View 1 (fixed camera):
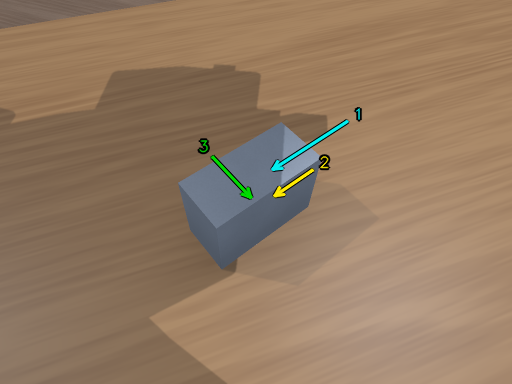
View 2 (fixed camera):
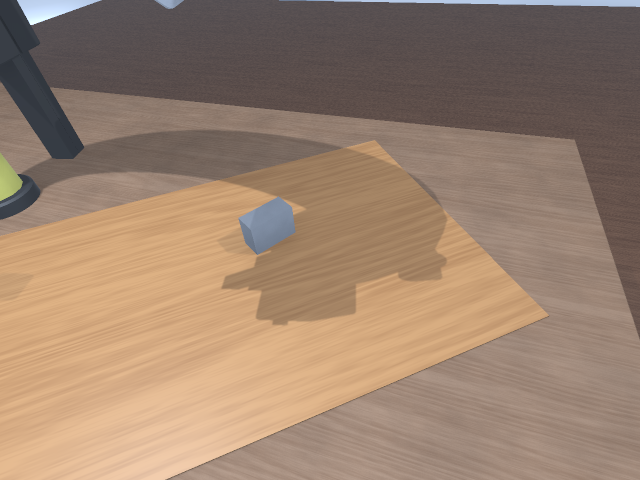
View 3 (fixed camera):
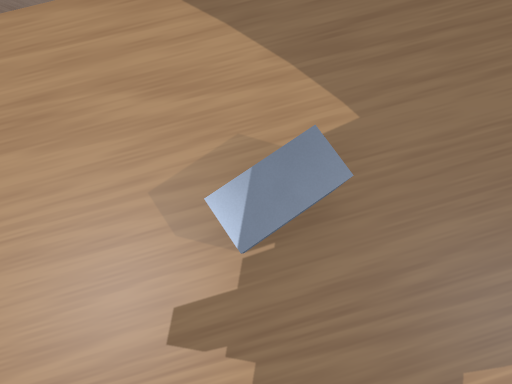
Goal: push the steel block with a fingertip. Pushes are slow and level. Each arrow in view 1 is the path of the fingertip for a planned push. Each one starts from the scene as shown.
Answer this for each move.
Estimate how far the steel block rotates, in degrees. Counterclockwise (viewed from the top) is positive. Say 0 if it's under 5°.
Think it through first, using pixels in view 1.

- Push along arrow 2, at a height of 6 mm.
Center of mass: [251, 196]
Path: [312, 170] to [275, 195]
The line of the push goes through the center of mass.
That leaves almost no lever to turn it.
Answer: 0

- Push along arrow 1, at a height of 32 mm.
Center of mass: [251, 196]
Path: [347, 121] to [273, 169]
The line of the push goes through the center of mass.
That leaves almost no lever to turn it.
Answer: 0
